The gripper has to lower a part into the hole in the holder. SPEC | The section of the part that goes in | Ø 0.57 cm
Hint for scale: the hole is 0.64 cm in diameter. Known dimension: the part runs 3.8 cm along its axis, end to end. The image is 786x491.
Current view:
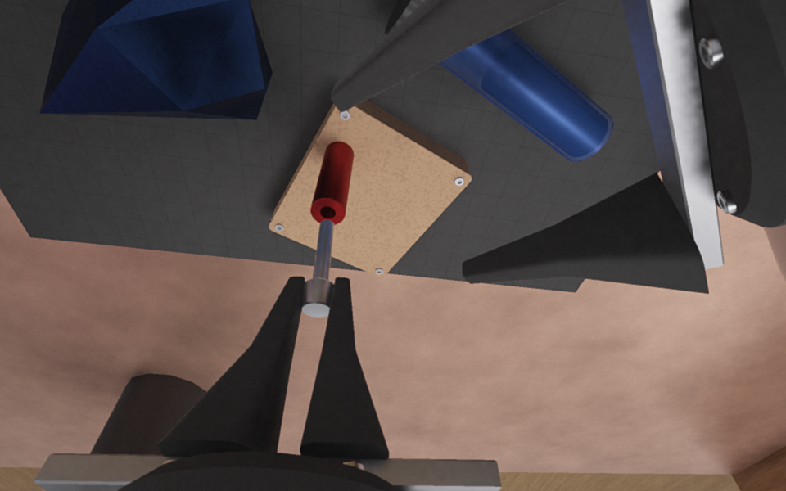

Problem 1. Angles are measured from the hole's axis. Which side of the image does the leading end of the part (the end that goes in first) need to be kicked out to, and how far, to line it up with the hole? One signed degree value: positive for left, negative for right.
-3°
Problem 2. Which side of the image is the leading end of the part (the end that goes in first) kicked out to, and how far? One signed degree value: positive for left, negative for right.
3°
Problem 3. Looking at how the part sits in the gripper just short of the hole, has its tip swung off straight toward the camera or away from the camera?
Its tip has swung 9° toward the camera.
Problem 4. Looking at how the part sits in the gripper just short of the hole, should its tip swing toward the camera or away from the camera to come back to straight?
Its tip should swing 9° away from the camera.
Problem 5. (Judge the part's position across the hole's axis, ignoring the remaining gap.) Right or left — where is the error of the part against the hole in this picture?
Right
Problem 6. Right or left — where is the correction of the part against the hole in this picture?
Left
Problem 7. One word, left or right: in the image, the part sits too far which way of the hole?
right
